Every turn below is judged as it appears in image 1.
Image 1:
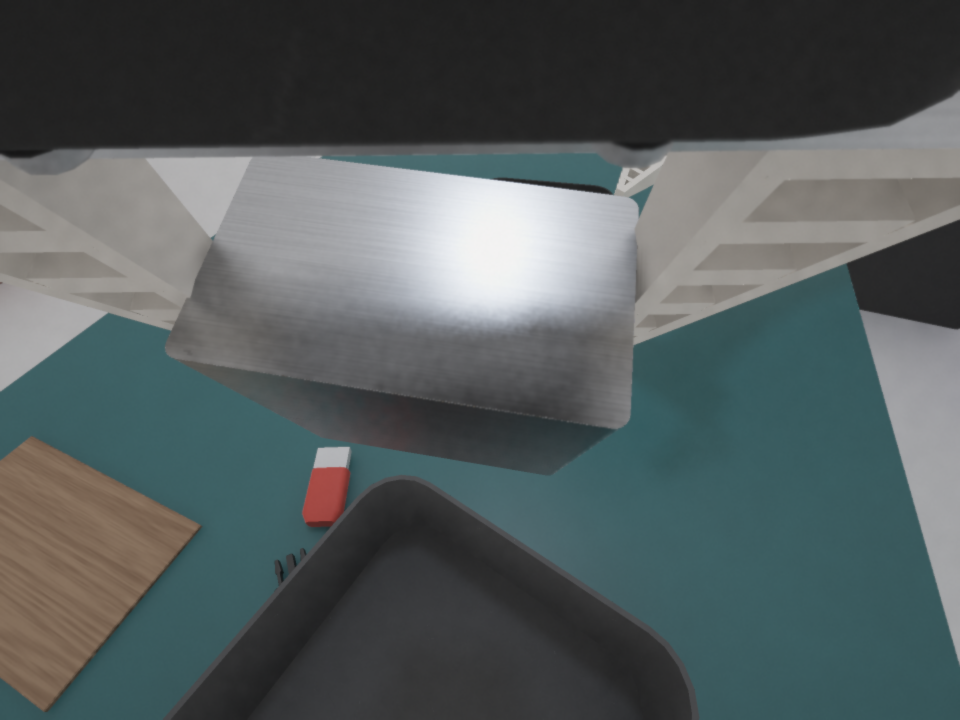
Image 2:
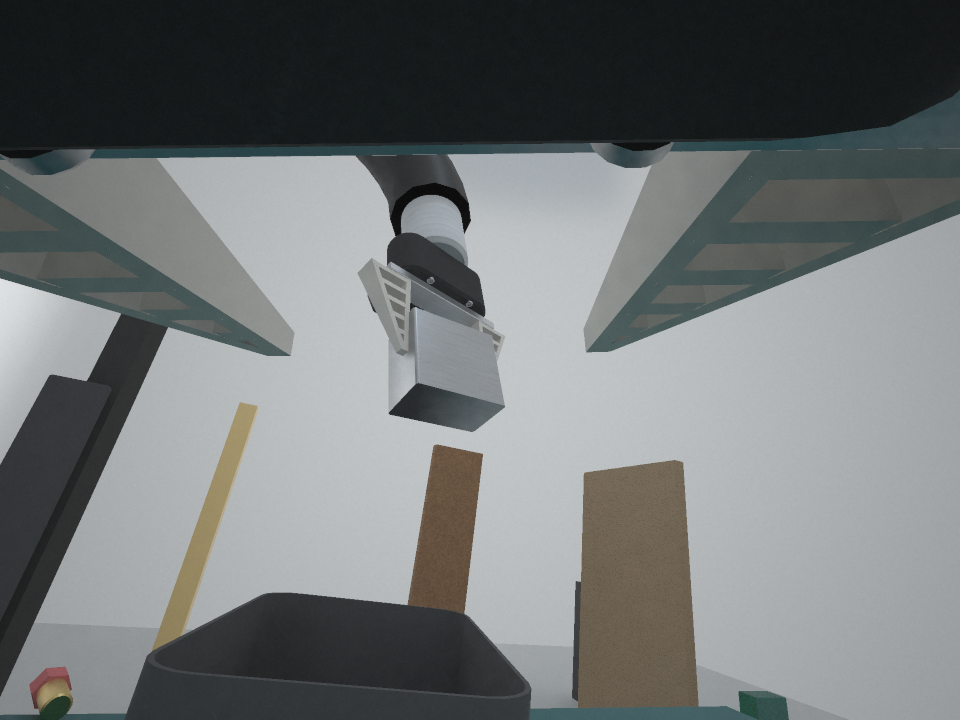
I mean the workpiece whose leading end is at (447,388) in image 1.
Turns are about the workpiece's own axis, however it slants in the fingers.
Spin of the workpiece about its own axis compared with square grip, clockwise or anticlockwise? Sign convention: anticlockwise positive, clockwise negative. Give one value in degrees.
-10
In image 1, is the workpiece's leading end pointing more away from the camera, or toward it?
Away
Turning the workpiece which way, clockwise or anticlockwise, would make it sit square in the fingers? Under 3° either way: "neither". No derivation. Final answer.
Anticlockwise
